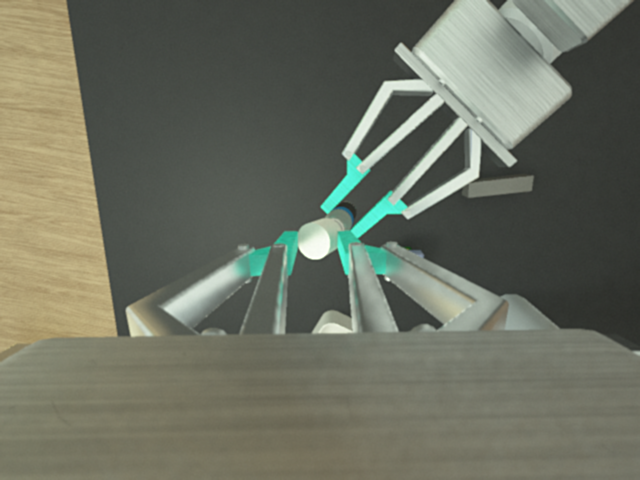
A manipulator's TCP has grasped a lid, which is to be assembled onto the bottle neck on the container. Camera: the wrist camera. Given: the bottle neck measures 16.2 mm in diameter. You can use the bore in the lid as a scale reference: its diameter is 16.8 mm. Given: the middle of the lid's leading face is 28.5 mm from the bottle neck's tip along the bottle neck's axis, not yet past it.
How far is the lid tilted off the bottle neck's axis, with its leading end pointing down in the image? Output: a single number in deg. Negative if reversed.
0

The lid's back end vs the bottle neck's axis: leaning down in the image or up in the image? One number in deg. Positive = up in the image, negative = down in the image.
0

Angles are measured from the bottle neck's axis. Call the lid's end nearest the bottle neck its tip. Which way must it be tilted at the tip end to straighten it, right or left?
left

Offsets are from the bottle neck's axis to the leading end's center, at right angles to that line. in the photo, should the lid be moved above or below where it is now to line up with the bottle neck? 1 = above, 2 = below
2

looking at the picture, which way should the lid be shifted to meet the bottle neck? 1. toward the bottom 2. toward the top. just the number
1
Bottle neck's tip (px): [333, 229]
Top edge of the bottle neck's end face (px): [333, 218]
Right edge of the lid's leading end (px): [342, 236]
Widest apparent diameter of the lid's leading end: 33 px
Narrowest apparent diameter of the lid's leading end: 29 px
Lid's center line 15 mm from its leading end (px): [316, 239]
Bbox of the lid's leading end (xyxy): [312, 218, 342, 250]
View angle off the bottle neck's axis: 14°
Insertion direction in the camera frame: [0.19, -0.23, 0.95]
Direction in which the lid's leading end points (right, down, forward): [0.45, -0.21, 0.87]
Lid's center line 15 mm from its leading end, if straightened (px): [323, 240]
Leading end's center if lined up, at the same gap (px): [326, 237]
